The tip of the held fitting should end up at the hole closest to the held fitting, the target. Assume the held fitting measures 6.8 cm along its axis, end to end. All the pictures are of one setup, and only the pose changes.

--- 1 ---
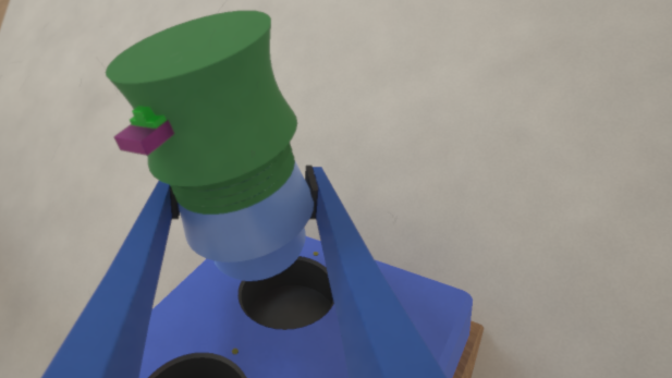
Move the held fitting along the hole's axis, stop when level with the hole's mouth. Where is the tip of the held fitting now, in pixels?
(266, 291)

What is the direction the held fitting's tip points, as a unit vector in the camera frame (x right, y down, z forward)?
[0.27, 0.84, 0.47]

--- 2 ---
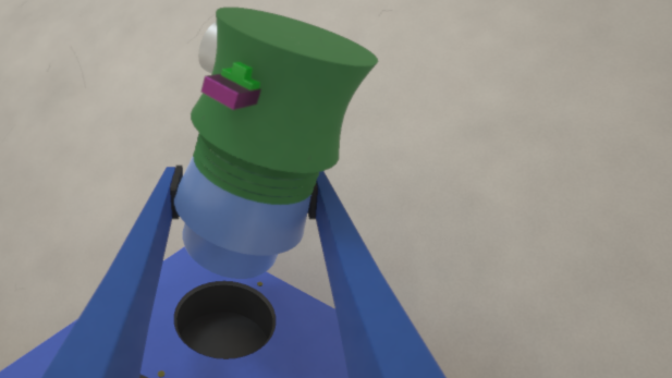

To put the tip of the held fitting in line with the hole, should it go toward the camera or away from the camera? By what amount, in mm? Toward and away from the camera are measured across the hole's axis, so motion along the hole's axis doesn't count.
5.1 mm toward

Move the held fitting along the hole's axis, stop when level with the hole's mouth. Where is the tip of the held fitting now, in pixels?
(225, 304)

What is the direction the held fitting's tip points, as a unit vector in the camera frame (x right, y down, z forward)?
[-0.27, 0.88, 0.40]

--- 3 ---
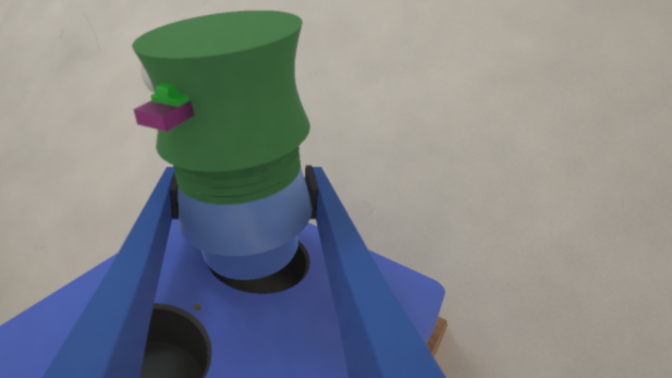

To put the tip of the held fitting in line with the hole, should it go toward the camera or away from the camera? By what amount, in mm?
0.3 mm away

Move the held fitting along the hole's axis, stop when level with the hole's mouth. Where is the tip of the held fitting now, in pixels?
(249, 255)

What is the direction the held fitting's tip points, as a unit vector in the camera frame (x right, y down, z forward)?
[0.13, 0.89, 0.44]

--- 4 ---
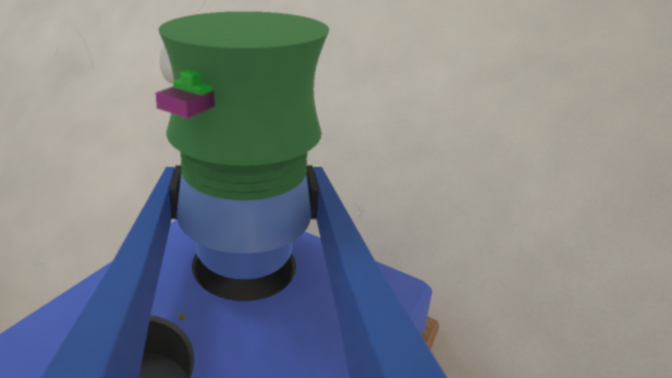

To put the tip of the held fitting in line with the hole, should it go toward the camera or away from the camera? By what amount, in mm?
0.0 mm

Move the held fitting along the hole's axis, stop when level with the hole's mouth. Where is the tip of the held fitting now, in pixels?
(243, 263)

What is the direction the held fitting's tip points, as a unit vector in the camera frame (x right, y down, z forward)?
[0.00, 0.91, 0.42]

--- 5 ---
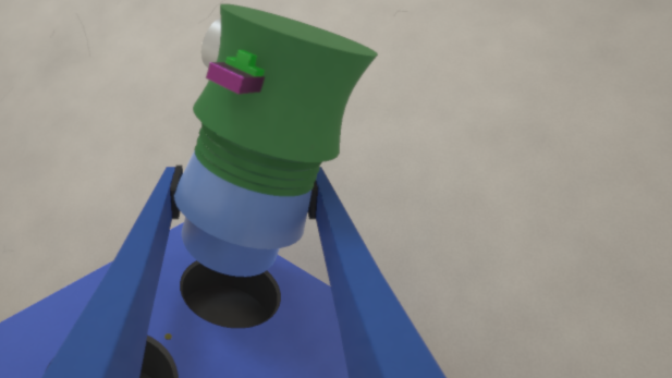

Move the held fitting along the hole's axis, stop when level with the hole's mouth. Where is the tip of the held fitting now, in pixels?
(220, 286)

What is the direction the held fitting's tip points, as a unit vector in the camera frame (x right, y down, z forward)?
[-0.28, 0.90, 0.33]

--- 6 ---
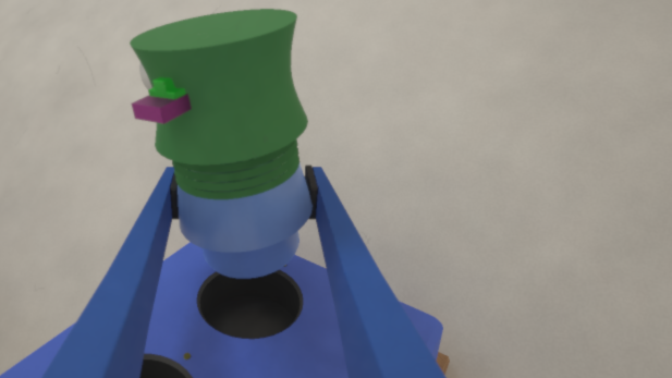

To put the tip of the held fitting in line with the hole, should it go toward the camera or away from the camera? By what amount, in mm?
6.4 mm toward

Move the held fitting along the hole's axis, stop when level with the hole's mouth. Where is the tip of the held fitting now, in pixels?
(251, 282)

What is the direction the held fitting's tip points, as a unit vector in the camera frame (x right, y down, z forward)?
[0.15, 0.91, 0.40]

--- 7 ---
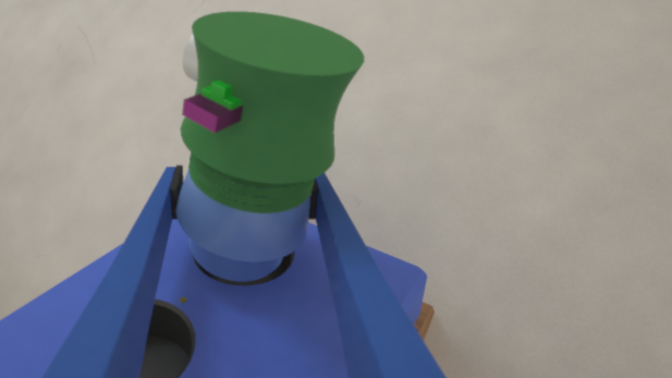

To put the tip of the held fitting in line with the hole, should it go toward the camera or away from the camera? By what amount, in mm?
3.3 mm away

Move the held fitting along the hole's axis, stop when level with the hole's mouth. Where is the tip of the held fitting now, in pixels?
(235, 256)

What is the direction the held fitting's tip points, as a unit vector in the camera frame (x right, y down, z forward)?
[-0.16, 0.85, 0.49]

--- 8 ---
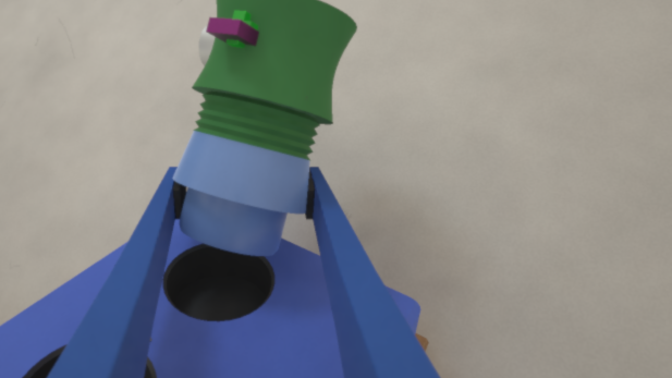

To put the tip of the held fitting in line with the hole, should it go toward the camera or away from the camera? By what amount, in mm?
4.3 mm toward

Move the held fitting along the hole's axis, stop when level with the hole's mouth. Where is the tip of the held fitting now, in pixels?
(228, 266)

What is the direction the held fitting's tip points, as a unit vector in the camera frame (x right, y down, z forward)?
[-0.25, 0.97, -0.02]
